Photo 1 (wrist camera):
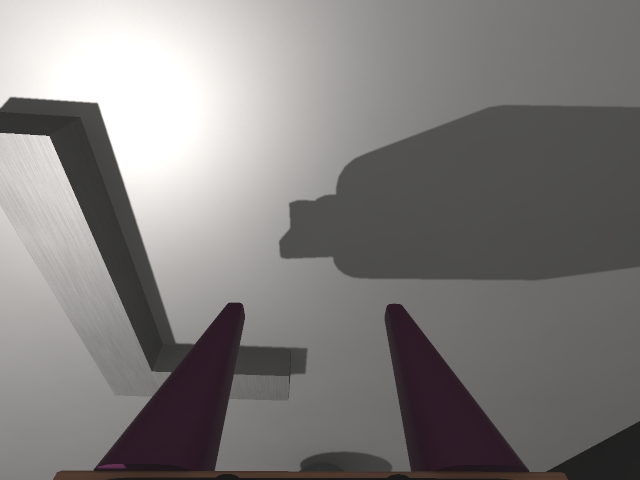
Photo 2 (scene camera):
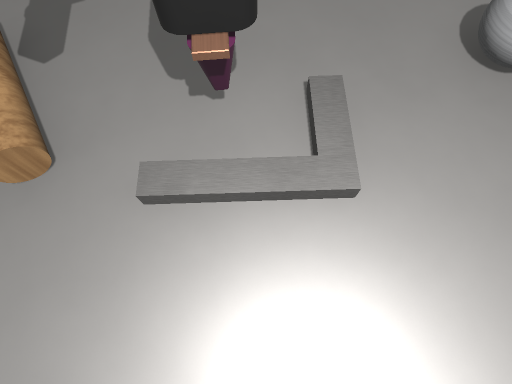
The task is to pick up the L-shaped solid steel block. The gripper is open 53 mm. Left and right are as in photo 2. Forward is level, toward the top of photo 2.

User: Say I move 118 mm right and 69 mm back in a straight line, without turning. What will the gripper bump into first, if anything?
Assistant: Nothing
